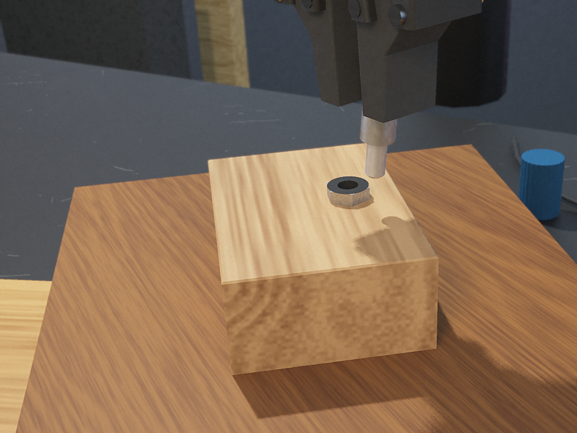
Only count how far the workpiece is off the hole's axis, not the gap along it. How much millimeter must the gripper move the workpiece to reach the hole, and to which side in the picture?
7.5 mm to the left
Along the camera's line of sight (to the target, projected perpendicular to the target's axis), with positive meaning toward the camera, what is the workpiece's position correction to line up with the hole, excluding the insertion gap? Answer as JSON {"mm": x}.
{"mm": -8.9}
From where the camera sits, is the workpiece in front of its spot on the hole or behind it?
in front
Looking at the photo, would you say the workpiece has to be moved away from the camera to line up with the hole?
Yes
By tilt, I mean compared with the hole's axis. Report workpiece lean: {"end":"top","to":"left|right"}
{"end":"top","to":"right"}
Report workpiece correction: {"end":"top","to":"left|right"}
{"end":"top","to":"left"}
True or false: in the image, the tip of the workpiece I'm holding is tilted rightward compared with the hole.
False
